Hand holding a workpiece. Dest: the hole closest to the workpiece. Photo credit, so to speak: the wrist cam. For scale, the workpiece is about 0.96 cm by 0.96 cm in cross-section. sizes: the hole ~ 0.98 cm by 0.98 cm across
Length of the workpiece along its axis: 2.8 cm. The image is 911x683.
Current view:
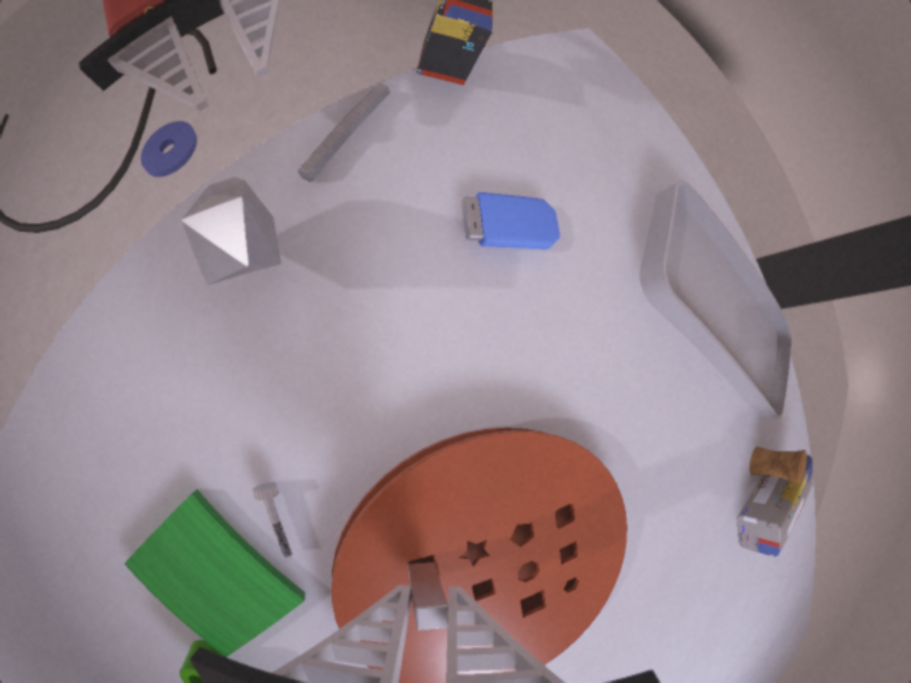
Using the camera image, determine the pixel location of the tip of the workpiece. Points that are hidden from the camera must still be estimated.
(421, 573)
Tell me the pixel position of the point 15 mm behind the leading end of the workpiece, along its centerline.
(426, 595)
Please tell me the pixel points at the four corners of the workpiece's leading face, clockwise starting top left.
(409, 564), (433, 563), (433, 581), (410, 583)
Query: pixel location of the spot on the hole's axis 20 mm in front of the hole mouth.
(438, 596)
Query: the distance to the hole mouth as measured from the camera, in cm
14.3 cm
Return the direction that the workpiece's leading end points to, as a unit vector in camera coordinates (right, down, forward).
[-0.20, 0.11, 0.97]
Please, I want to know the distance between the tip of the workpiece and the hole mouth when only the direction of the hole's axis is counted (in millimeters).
5
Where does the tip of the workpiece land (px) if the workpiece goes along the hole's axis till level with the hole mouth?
(418, 567)
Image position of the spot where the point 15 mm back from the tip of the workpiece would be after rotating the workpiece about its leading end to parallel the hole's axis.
(432, 595)
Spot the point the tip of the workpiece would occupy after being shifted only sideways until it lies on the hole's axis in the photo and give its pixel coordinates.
(427, 574)
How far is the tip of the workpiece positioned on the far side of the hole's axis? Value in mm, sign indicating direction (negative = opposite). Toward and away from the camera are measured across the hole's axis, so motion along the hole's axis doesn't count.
-2
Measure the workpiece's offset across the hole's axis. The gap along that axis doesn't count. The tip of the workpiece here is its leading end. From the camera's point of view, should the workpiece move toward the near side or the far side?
Toward the far side.
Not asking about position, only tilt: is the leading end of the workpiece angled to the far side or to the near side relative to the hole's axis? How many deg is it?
3° to the far side
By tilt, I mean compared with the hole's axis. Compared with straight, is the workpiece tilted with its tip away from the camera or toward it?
It's tilted with its tip away from the camera.
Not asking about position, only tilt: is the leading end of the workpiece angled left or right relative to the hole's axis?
Right
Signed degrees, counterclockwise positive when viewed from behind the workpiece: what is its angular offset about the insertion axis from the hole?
-11
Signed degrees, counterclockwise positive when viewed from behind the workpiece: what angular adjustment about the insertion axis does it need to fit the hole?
+11
